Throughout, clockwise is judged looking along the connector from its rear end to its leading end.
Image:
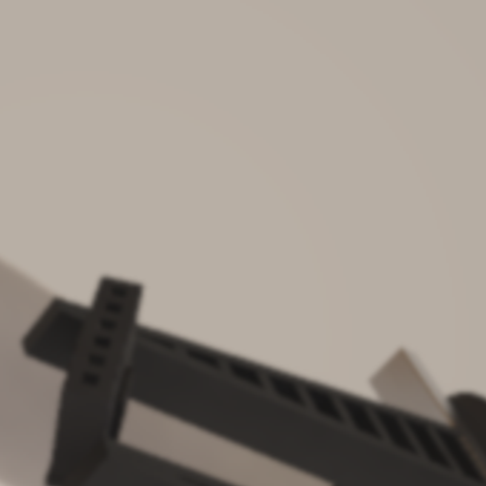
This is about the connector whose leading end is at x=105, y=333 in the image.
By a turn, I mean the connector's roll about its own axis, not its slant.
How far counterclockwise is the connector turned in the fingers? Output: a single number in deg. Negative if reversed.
25
